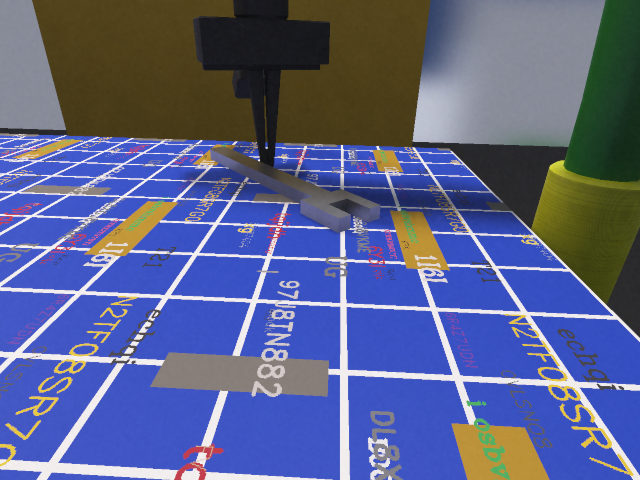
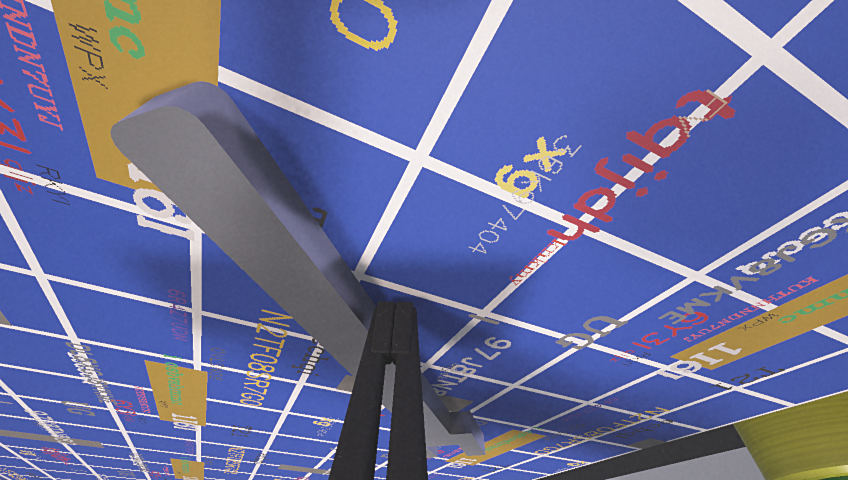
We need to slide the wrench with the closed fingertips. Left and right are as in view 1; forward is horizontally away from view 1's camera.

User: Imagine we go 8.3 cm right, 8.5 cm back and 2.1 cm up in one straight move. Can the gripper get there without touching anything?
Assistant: Yes
